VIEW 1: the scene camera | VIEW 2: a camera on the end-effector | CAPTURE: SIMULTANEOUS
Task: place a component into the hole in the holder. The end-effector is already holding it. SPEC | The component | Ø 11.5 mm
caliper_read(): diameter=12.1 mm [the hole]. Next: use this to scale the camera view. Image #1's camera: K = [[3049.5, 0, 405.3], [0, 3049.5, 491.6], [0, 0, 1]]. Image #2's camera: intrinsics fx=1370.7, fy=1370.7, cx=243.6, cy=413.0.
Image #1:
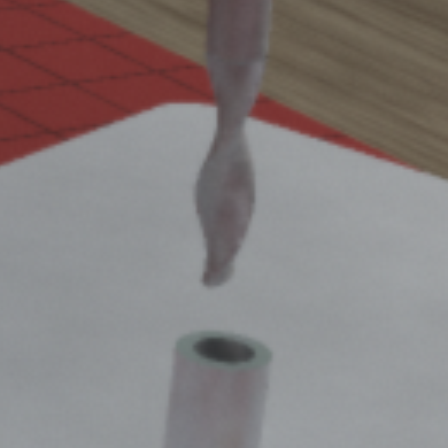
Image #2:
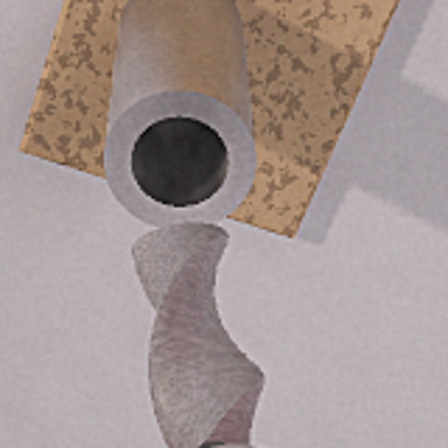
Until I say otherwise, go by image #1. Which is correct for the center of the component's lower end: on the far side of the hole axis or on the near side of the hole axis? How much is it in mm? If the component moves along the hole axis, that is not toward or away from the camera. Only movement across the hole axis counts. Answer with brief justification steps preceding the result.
Image #1: leading end at (218,275), hole at (224,350)
Image #2: leading end at (180,243), hole at (180,162)
Let g be the gap along the axis, d the offset away from image #1's camera, and s the offset to the right in image #1
s ≈ -3.0 mm
In image #1 it looks 14.0 mm out along the axis: 0.92 g + 0.38 d = 14.0
In image #2 it looks 0.1 mm across the axis (right is positive): -0.92 d - 0.39 s = 0.1
Solving: g = 14.7 mm, d = 1.2 mm
Final answer: 1.2 mm to the far side
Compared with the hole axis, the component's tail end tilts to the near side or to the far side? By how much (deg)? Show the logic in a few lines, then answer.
If it were straight, the component would be seen about 69° from end-on
It's seen about 64° from end-on
Its tail end leans 69 - 64 = 5° to the near side, so its leading end points to the far side
Final answer: 5° to the near side
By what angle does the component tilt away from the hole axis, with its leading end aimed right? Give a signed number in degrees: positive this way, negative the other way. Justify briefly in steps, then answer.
Leading end at (218,275)
50 mm back along its center line: (238,29)
If it were straight, that would be at (250,23)
The difference has a component of 11.4 px left
At about 5.47 px/mm, that's 11.4 / 5.47 = 2.1 mm
Its tail end leans asin(2.1 / 50) = 2° that way, so its leading end points right
Final answer: 2
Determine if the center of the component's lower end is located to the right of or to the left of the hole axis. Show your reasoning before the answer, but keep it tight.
Leading end at (218,275), hole at (224,350)
Gap along the axis ≈ 14.7 mm
Pushed straight in, it lands at (208,346)
Its miss has a component of 15.5 px left
Scale that way ≈ 5.2 px/mm
Offset = 15.5 / 5.2 = 3.0 mm
Final answer: Left
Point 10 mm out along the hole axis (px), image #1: (230,302)
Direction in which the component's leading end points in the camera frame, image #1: [-0.10, 0.86, 0.50]
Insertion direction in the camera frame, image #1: [-0.15, 0.90, 0.42]
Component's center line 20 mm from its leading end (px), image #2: (198,336)
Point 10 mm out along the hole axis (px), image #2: (179,199)
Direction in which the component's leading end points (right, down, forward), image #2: [-0.13, -0.58, 0.80]
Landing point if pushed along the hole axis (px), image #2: (180,186)
